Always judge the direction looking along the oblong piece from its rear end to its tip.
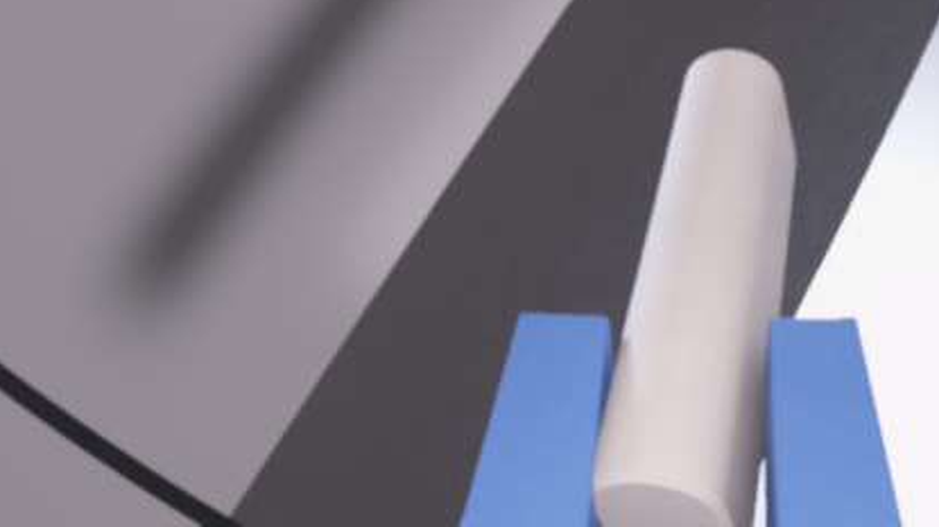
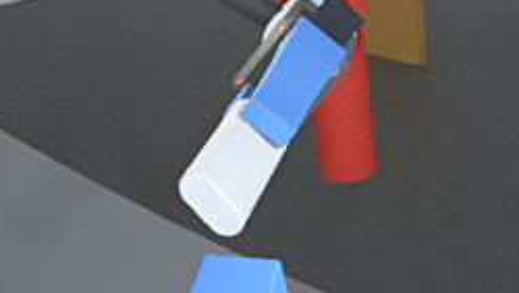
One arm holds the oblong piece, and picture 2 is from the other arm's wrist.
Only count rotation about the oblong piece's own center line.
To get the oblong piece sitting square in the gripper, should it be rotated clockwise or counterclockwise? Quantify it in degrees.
Clockwise, 11°
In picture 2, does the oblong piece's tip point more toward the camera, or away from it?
Toward
